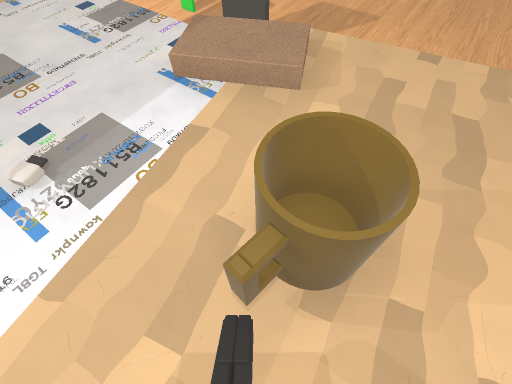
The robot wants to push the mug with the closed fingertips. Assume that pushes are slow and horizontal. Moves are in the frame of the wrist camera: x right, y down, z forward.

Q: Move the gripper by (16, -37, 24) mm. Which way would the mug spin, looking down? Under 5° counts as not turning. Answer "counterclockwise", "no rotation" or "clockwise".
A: clockwise

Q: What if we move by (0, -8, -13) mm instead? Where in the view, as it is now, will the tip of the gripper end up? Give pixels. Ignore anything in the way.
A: (236, 326)

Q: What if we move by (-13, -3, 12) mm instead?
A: (213, 310)

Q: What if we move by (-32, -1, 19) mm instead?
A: (180, 308)

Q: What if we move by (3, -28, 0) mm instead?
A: (245, 267)
